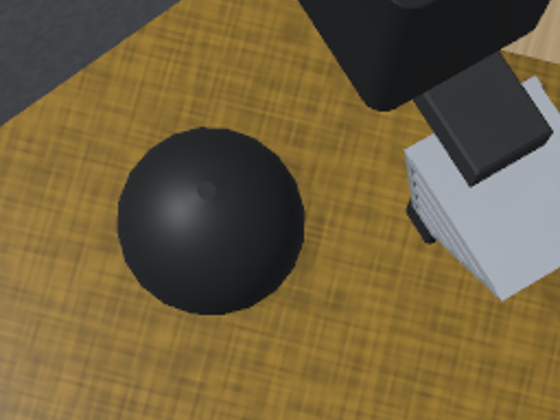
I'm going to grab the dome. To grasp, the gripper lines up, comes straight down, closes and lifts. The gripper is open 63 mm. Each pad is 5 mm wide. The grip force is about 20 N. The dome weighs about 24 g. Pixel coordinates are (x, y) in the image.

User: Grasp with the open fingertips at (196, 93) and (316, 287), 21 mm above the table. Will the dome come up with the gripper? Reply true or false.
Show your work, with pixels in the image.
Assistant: Way in: clear.
The fingers overlap it by 4 mm from their tips.
They meet a corner or a slope.
That's too steep for friction to hold.
Answer: false
